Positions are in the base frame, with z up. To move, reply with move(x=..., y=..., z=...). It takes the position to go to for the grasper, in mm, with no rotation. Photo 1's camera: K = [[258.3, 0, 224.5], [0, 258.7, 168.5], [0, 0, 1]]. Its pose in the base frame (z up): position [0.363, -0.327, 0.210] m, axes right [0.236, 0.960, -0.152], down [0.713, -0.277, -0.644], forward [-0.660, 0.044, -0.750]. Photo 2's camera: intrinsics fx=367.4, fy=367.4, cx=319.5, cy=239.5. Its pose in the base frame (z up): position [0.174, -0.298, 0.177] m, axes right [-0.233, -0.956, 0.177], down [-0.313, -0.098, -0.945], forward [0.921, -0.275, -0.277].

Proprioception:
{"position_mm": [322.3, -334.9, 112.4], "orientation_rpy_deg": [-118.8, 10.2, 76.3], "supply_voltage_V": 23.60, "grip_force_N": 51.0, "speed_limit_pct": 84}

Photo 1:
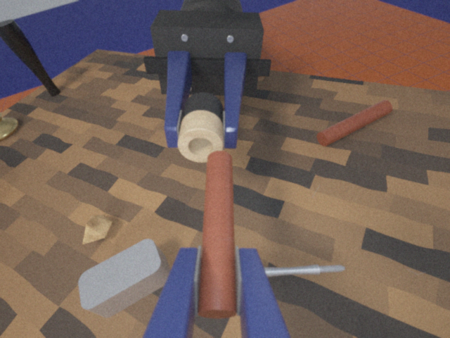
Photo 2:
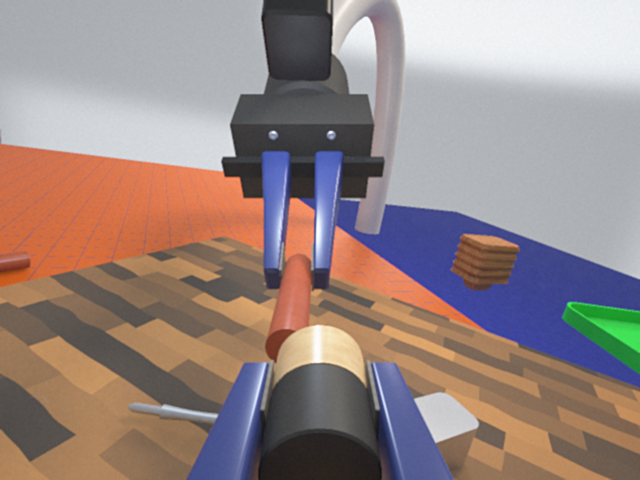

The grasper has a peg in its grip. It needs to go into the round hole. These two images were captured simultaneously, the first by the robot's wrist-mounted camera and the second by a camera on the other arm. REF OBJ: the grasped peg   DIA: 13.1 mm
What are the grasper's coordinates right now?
[322.3, -334.9, 112.4]
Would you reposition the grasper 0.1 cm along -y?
move(x=322.3, y=-335.9, z=112.4)
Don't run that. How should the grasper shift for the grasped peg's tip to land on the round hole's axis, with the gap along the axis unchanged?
move(x=319.9, y=-344.6, z=115.3)
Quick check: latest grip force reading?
51.0 N
